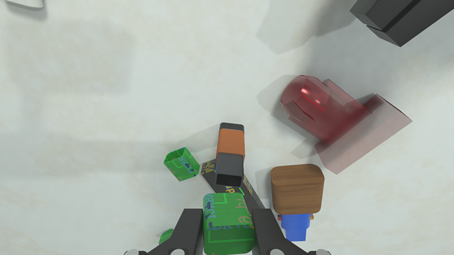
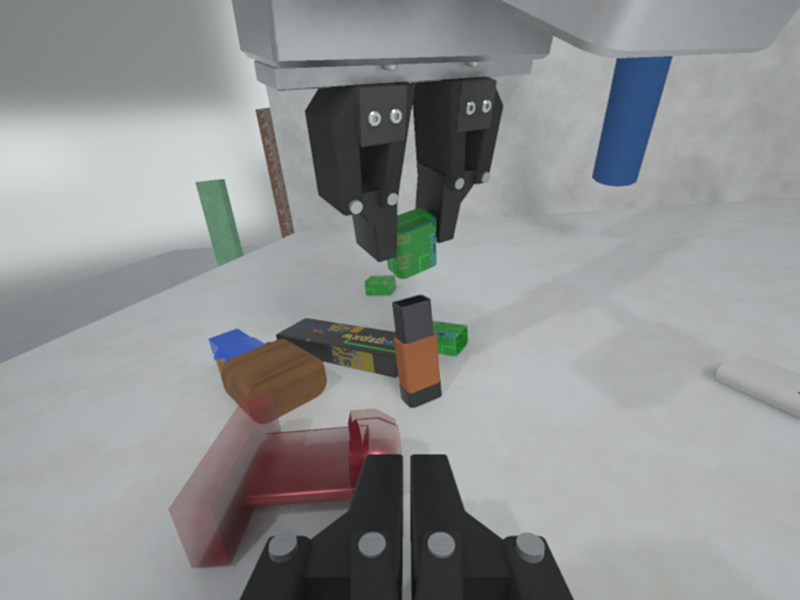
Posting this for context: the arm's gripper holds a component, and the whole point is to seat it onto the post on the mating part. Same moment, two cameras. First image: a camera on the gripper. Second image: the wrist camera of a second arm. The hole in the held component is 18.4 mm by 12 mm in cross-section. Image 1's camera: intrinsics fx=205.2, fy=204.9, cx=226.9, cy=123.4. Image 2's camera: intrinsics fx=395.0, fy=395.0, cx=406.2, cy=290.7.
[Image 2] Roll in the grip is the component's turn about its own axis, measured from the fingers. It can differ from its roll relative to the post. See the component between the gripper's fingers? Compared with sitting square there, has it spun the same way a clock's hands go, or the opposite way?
It has spun the same way as a clock's hands, by 3°.

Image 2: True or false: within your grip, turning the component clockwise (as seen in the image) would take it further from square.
True

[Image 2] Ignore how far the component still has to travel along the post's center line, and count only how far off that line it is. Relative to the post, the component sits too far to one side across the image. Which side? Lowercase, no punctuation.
right

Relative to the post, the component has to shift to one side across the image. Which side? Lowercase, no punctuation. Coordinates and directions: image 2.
left

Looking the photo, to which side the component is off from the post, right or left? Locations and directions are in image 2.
Right

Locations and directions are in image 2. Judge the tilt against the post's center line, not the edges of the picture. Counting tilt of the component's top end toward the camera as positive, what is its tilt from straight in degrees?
21°

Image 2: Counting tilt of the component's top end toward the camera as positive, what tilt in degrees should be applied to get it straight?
-21°

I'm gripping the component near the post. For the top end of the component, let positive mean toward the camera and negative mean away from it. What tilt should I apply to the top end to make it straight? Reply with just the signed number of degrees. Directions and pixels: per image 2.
-21
